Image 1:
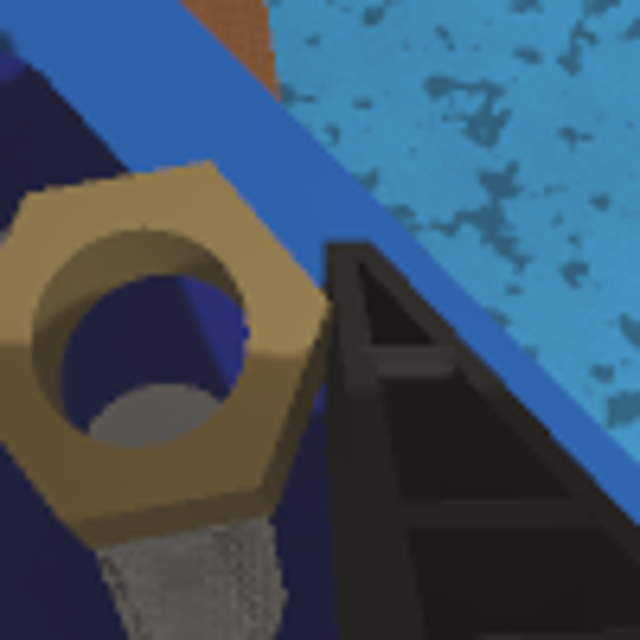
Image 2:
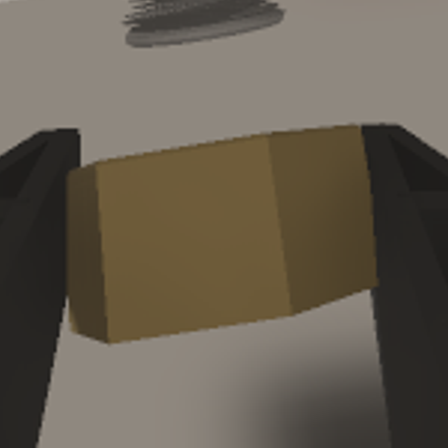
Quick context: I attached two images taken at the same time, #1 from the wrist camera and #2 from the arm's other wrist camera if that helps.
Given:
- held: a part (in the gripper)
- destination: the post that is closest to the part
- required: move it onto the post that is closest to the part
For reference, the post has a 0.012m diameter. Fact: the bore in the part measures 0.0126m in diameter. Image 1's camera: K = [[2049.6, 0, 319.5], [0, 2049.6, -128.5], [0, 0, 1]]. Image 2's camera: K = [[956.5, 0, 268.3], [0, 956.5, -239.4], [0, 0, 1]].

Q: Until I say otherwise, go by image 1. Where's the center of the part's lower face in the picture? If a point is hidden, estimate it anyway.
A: (161, 374)
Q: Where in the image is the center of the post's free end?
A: (161, 464)
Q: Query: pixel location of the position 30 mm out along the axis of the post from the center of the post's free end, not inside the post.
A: (89, 231)
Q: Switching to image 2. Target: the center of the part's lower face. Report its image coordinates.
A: (208, 148)
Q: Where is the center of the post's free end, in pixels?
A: (206, 32)
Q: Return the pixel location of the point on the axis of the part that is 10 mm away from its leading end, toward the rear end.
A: (226, 304)
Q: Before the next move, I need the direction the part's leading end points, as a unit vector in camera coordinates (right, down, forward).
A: [-0.15, -0.91, 0.40]
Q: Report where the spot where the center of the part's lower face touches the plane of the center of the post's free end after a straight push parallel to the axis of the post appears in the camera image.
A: (193, 32)
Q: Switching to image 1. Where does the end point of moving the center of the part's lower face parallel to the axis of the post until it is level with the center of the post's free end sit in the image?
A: (177, 430)
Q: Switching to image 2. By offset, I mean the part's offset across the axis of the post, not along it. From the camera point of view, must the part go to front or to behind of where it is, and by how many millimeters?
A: To front, 2 mm
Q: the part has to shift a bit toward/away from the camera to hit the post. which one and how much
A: toward, 2 mm
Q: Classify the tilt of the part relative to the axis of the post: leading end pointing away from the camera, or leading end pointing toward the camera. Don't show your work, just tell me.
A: Away
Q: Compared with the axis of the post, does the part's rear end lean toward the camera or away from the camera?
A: Toward
